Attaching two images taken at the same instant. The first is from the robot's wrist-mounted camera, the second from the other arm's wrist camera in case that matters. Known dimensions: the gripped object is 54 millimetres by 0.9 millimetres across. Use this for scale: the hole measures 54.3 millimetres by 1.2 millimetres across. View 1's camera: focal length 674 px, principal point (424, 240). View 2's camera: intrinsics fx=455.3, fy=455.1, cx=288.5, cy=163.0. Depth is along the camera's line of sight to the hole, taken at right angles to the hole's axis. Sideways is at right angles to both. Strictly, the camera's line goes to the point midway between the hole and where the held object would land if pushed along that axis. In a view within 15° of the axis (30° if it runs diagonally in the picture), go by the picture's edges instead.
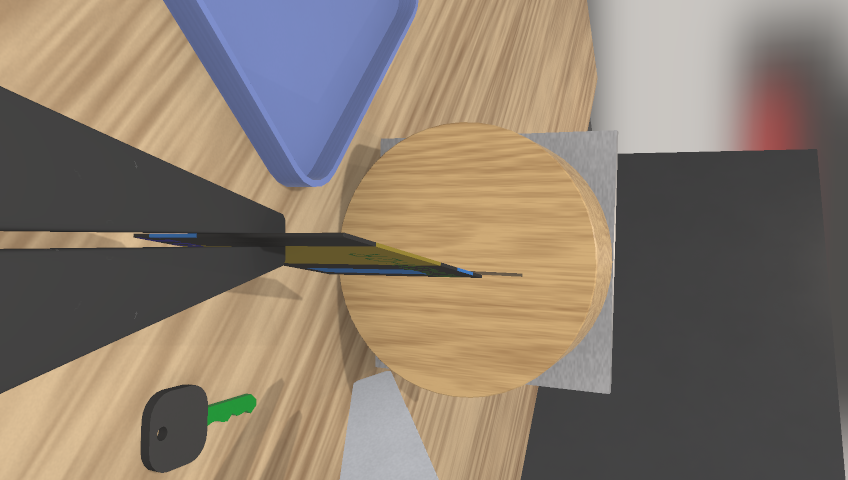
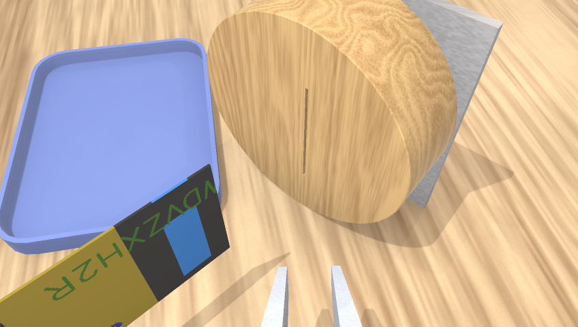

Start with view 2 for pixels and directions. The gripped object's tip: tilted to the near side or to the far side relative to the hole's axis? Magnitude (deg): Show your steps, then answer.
If it were straight, the gripped object would be seen about 71° from end-on
It's seen about 75° from end-on
Its tail end leans 75 - 71 = 4° to the far side, so its tip points to the near side
Answer: near side, 4°

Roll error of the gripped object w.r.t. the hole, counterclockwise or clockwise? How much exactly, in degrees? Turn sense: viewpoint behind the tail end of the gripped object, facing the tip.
counterclockwise, 2°

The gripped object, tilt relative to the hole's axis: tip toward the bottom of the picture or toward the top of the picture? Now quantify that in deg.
down, 7°
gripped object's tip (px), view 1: (402, 274)
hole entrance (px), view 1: (454, 271)
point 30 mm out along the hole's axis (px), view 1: (424, 275)
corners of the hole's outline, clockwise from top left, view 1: (394, 267), (519, 273), (519, 276), (394, 270)
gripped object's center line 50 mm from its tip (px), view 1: (321, 256)
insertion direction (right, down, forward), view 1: [0.40, 0.00, 0.92]
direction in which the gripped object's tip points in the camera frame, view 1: [0.39, 0.14, 0.91]
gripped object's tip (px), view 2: (220, 210)
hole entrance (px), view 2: (305, 136)
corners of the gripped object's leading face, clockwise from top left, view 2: (209, 166), (211, 167), (229, 245), (228, 244)
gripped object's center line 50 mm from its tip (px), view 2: (98, 297)
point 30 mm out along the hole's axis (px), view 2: (258, 180)
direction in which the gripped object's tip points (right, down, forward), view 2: [0.74, -0.53, 0.42]
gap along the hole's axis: 49.6 mm
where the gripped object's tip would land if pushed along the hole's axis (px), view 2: (302, 133)
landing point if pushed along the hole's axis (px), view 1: (456, 268)

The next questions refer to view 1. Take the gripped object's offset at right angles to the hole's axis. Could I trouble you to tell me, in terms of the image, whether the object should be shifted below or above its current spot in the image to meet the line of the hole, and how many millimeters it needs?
Below, 1.1 mm

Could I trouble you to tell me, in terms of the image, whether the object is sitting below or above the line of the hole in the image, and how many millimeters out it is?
Above, 1.1 mm

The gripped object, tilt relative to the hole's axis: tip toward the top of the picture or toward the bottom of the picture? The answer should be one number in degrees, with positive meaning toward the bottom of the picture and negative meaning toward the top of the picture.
8

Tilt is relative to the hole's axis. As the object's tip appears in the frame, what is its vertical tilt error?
Tip tilted down
